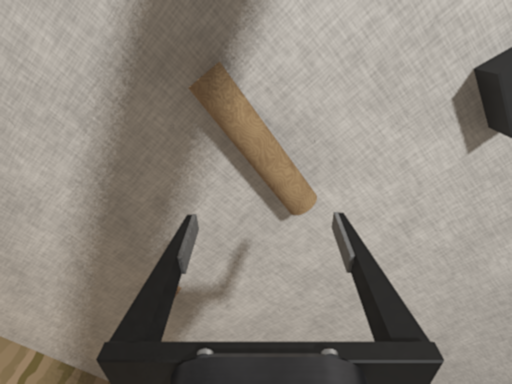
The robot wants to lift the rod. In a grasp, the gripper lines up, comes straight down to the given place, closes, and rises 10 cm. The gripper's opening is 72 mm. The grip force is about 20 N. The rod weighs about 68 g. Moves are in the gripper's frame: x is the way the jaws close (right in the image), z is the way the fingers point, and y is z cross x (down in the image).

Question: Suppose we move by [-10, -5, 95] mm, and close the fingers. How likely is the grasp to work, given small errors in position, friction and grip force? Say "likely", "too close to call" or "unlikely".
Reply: unlikely

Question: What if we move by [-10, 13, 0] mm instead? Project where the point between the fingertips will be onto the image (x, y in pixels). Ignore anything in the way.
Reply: [247, 238]

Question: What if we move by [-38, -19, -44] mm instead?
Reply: [161, 254]
